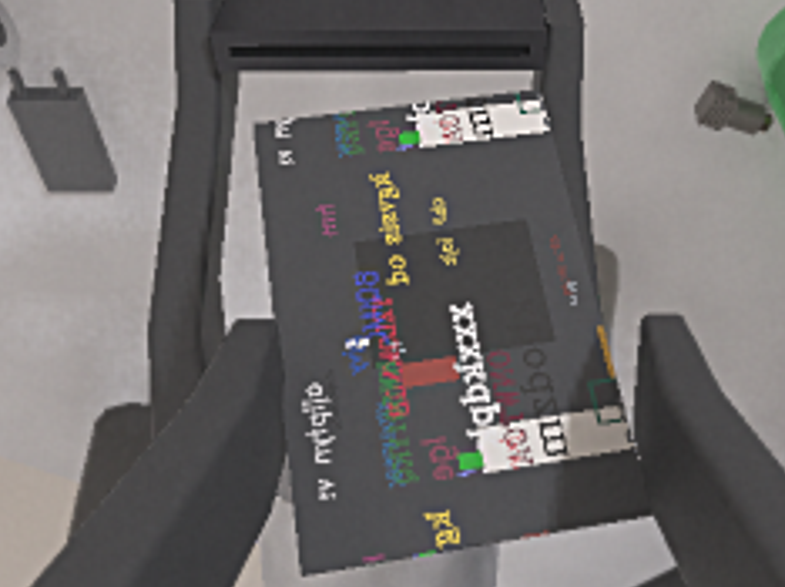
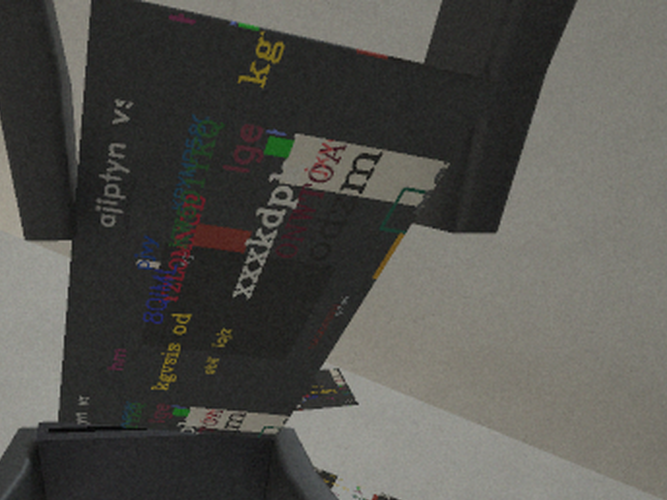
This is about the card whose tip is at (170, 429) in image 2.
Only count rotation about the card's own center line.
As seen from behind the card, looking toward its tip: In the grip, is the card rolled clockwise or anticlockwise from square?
Clockwise

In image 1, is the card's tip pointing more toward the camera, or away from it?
Away
